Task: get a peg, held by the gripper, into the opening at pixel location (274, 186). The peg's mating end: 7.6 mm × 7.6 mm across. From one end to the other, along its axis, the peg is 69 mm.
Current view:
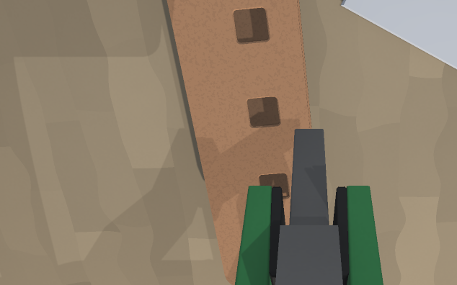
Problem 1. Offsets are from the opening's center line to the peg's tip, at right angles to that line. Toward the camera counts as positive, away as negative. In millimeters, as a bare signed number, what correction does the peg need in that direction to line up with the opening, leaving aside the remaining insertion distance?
-24
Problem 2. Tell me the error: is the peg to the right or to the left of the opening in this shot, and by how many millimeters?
To the right, 9 millimeters
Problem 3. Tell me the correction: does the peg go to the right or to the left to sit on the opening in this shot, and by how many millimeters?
To the left, 9 millimeters
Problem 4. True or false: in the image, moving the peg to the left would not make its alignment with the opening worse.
True
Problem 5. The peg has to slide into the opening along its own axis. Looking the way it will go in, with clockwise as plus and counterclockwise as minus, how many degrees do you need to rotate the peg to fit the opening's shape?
-5°
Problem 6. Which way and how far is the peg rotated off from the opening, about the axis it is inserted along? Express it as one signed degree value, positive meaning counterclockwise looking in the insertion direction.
-5°
